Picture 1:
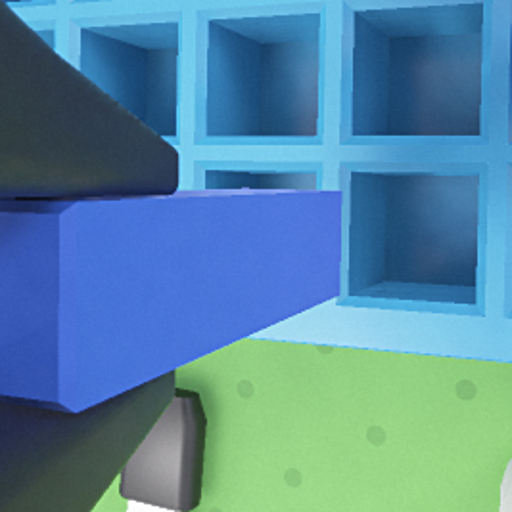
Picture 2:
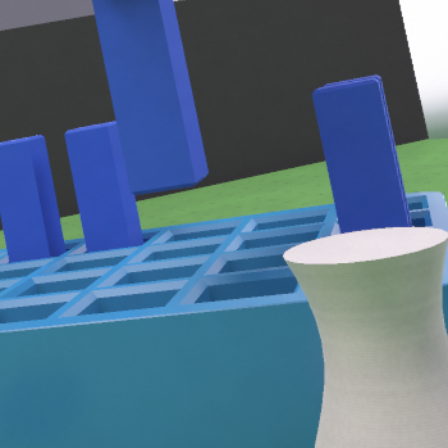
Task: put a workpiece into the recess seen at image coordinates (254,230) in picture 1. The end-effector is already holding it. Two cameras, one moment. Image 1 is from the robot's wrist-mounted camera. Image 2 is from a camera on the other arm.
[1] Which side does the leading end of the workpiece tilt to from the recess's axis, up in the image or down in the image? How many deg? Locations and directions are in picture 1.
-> Up, 1°
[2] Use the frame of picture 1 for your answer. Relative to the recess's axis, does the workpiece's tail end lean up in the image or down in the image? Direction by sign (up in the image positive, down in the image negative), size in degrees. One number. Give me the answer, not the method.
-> -1
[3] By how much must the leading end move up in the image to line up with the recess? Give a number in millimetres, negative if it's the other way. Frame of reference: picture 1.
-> 3
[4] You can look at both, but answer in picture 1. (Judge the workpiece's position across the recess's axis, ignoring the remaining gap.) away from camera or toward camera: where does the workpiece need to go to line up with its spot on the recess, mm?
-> away from camera, 17 mm
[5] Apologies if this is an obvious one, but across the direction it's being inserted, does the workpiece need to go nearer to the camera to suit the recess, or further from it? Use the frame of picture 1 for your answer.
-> further
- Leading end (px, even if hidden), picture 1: [293, 240]
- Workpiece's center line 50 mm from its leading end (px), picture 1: [129, 272]
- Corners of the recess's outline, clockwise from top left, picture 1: [201, 169], [313, 170], [311, 294], [199, 286]
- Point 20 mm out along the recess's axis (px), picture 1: [210, 235]
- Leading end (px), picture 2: [171, 186]
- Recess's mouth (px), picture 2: [125, 298]
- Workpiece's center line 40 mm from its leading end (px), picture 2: [138, 25]
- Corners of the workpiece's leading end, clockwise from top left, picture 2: [135, 195], [150, 186], [205, 177], [193, 186]
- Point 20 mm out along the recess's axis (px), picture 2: [110, 218]
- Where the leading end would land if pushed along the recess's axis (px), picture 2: [191, 290]
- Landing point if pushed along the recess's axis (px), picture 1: [339, 233]
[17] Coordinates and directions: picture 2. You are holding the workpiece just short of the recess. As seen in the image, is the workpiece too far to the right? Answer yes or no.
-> Yes
